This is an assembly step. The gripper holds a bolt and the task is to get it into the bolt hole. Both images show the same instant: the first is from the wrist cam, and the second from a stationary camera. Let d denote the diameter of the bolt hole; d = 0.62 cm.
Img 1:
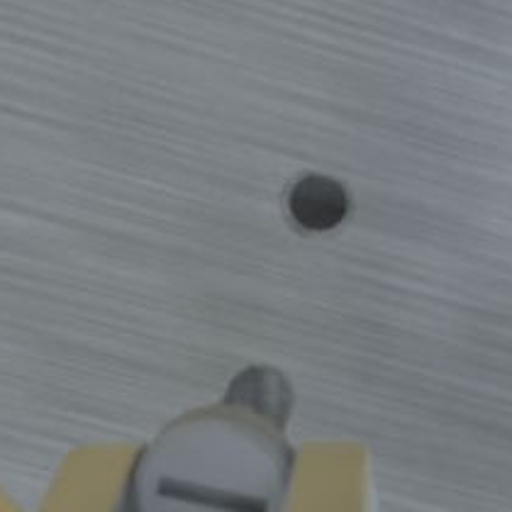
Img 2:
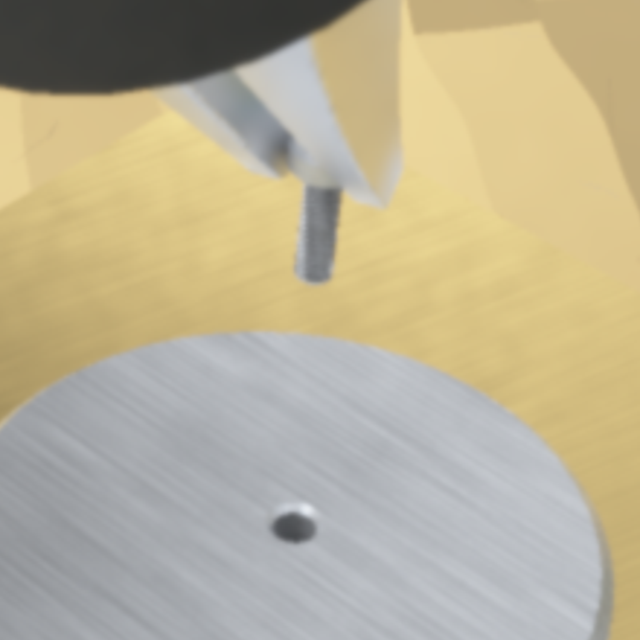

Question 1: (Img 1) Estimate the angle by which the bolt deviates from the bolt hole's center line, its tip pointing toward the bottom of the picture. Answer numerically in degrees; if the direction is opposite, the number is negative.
1

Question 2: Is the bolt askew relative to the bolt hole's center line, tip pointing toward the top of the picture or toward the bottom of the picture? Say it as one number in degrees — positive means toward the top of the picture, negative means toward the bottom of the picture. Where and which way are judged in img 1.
-1

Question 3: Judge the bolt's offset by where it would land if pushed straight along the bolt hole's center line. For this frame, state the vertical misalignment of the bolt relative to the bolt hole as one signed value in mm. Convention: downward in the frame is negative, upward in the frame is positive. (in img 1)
-5 mm

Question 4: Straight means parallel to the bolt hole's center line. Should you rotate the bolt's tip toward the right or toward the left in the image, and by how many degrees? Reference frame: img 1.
Toward the right, 2°

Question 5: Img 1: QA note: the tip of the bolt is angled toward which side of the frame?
Left

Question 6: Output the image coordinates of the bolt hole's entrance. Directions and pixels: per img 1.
(316, 204)

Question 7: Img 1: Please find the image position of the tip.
(262, 395)

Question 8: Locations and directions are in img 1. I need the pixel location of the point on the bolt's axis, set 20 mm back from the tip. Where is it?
(213, 495)

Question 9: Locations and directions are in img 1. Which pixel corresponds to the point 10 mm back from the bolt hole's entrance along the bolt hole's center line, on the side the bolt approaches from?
(302, 223)

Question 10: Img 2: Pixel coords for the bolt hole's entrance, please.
(294, 523)

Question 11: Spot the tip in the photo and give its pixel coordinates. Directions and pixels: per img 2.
(313, 273)

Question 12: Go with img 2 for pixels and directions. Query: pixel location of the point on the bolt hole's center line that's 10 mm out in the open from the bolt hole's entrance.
(297, 470)

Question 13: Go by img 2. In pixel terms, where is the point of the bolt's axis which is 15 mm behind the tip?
(324, 177)

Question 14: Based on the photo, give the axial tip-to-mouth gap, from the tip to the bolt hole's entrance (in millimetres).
49 mm

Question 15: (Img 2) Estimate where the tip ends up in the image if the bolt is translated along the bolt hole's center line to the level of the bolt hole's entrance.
(296, 551)

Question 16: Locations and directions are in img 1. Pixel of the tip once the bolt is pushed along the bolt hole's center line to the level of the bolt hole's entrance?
(343, 248)
